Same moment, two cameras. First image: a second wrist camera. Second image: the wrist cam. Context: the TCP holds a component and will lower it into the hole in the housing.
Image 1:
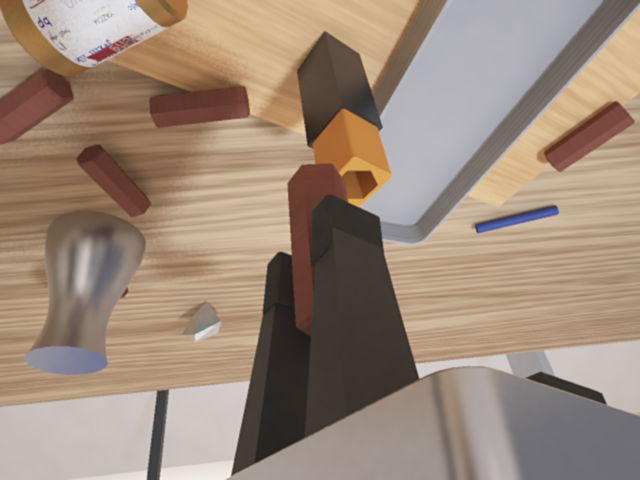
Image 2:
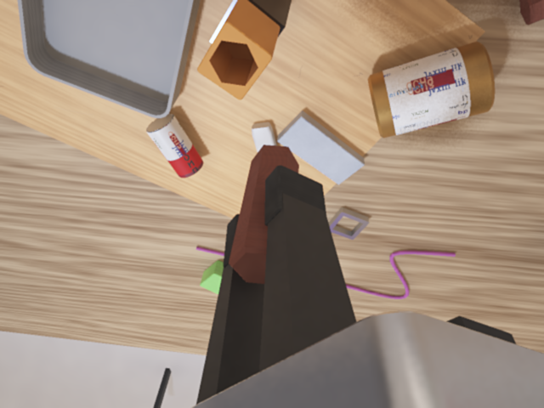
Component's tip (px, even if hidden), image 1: (315, 179)
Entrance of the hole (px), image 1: (355, 185)
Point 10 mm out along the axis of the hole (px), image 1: (359, 201)
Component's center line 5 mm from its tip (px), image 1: (317, 189)
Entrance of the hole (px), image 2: (233, 64)
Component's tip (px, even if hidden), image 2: (275, 161)
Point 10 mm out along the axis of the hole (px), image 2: (229, 74)
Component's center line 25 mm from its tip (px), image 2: (270, 199)
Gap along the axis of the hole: 26 mm
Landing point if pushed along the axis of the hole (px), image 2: (280, 128)
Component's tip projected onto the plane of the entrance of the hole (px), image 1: (309, 134)

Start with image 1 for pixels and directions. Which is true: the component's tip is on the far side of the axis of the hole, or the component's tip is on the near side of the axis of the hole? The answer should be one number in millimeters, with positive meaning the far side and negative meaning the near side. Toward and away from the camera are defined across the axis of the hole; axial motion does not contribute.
-34

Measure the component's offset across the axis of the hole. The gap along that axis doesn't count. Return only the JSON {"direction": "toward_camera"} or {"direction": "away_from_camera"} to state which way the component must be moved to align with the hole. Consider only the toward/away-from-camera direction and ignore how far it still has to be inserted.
{"direction": "away_from_camera"}

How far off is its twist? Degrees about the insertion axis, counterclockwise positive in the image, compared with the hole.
+4

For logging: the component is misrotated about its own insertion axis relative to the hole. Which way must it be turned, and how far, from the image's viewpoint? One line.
clockwise 4 degrees

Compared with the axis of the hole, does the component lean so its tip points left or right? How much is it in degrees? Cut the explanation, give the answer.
1 degree right

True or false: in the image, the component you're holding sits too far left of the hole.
True

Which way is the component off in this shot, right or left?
It's off to the left.
